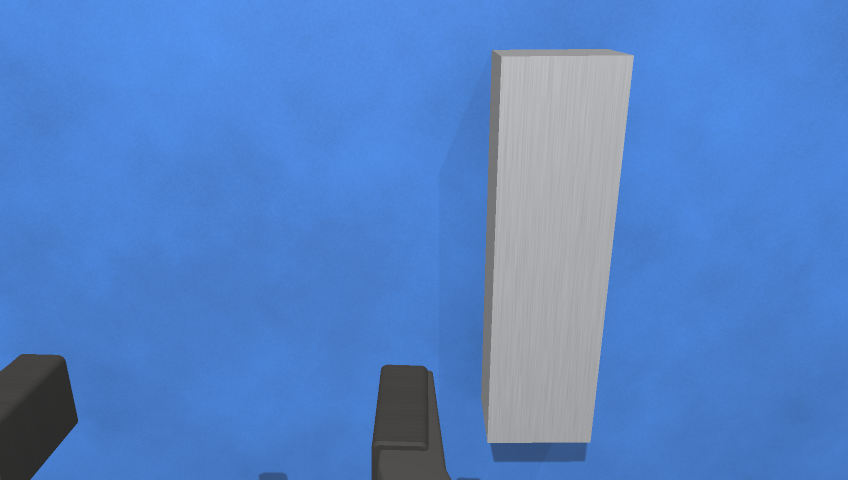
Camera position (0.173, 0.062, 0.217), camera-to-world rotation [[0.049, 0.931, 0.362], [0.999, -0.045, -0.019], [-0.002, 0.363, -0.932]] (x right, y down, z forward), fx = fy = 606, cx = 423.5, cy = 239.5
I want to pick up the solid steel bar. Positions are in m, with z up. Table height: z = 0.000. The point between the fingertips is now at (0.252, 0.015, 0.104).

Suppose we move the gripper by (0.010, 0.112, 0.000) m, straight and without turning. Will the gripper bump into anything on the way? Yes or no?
No

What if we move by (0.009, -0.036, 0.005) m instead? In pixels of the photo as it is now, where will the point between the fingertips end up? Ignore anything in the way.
(64, 450)

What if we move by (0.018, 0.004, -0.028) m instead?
(284, 386)

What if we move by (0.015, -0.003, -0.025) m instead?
(254, 387)

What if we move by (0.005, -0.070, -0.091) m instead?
(117, 264)

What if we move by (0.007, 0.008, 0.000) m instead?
(267, 420)

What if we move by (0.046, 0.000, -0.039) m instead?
(290, 442)

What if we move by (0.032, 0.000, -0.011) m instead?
(260, 474)
